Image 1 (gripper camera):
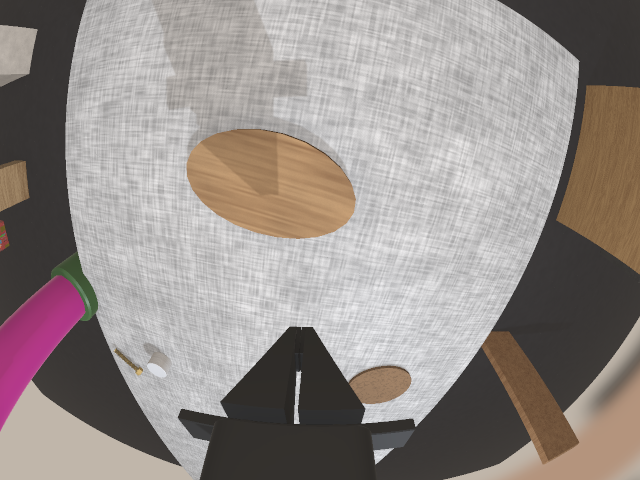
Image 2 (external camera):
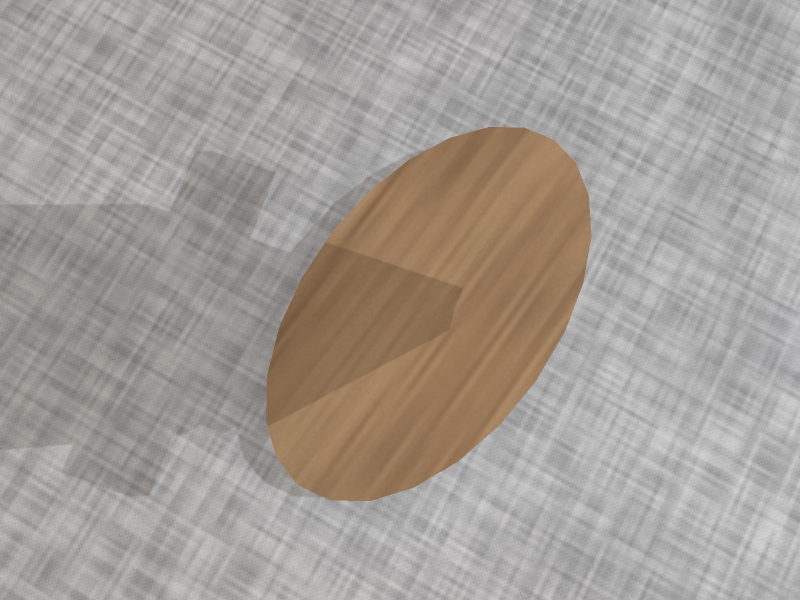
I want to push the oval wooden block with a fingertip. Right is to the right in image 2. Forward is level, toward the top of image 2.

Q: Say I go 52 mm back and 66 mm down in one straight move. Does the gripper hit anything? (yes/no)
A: no
